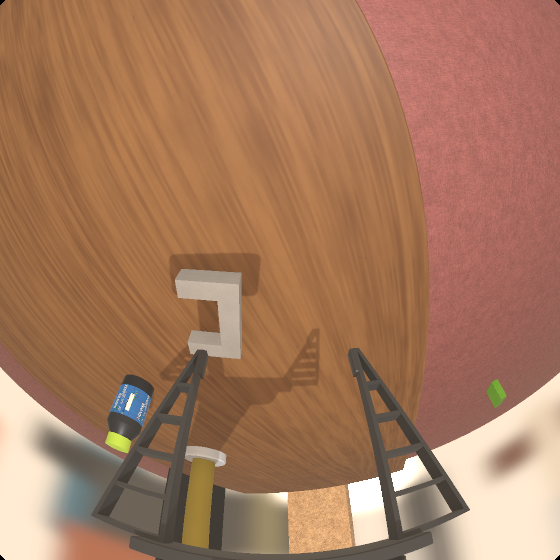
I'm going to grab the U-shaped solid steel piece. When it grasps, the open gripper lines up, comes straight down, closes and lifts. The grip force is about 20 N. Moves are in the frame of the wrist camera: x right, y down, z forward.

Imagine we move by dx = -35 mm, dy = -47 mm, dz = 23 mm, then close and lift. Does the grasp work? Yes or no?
No

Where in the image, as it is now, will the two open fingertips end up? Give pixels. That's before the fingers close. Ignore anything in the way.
[168, 273] and [287, 272]

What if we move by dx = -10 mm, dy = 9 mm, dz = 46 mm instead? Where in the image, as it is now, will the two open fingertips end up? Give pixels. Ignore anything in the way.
[213, 346] and [319, 346]

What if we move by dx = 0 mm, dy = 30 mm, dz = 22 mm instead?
[219, 384] and [337, 383]
